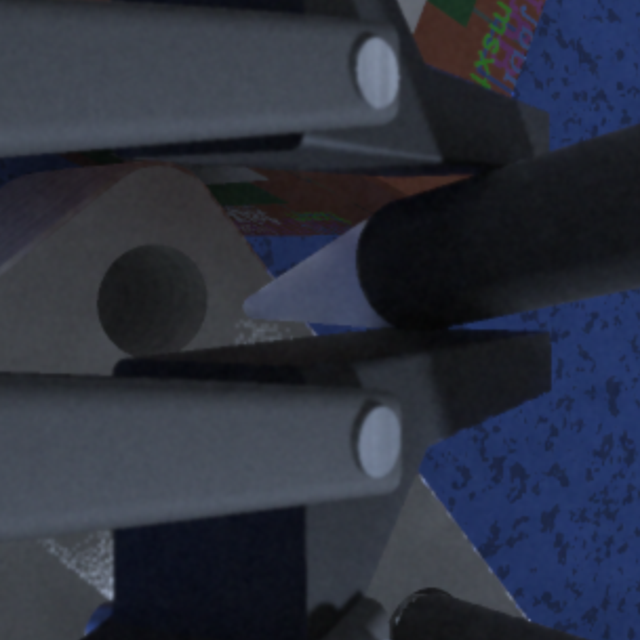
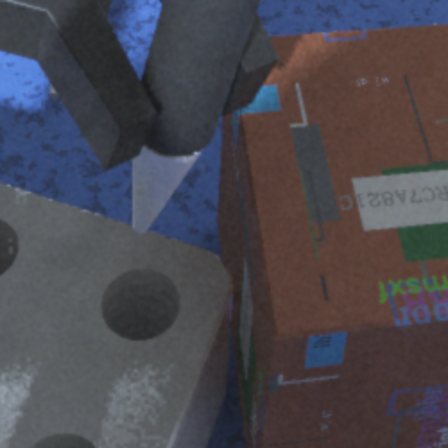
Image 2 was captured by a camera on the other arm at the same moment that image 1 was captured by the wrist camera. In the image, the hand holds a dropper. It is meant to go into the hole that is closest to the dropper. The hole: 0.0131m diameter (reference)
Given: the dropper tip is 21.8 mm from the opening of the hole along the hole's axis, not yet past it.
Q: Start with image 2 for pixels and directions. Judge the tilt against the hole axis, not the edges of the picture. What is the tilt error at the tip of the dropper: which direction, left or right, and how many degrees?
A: Left, 11°

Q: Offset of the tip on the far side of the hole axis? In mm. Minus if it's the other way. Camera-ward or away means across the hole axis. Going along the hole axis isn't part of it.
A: -0.2

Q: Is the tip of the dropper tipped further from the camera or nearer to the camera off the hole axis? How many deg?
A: 0°
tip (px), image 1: [253, 307]
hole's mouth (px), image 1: [154, 301]
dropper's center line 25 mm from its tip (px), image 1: [412, 265]
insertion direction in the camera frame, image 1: [-0.69, 0.01, 0.72]
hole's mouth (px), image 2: [140, 303]
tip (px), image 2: [140, 227]
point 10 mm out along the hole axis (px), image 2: [140, 269]
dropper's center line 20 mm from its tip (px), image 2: [166, 144]
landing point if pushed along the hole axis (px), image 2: [141, 304]
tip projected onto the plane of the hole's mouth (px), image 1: [156, 301]

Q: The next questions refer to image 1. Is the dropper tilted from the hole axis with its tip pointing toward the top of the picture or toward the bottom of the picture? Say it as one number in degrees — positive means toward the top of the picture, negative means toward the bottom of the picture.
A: -11

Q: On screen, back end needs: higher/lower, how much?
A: Lower, 11°
